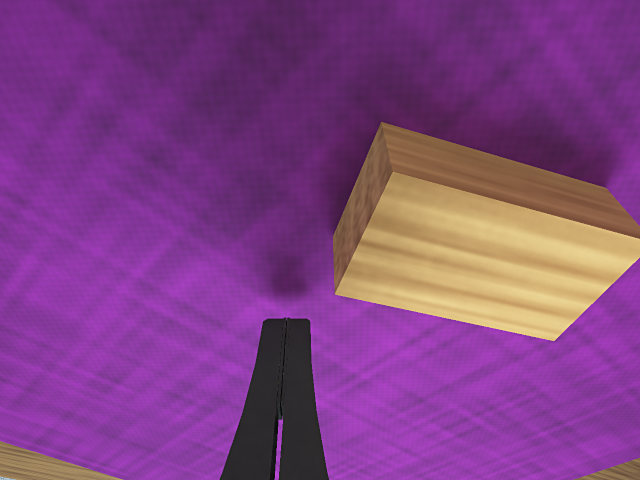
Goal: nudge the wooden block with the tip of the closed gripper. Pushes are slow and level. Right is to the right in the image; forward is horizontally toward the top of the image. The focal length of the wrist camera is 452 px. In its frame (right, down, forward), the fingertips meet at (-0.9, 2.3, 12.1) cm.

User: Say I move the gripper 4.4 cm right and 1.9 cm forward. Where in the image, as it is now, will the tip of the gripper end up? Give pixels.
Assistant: (467, 273)

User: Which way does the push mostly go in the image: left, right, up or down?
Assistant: right

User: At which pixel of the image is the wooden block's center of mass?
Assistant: (474, 239)

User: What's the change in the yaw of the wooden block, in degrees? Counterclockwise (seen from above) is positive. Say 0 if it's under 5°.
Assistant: 18
